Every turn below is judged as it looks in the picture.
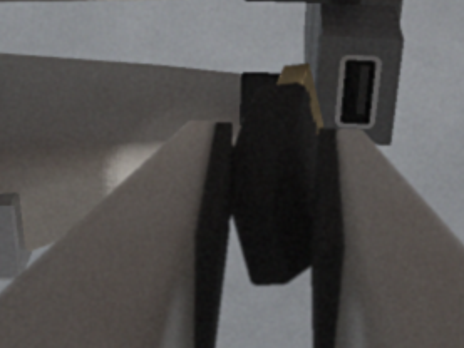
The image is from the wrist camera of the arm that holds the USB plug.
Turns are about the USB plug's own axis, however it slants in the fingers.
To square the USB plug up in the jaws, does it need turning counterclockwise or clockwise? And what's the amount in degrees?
Clockwise, 15 degrees
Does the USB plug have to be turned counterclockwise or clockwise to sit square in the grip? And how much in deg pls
Clockwise, 15 degrees
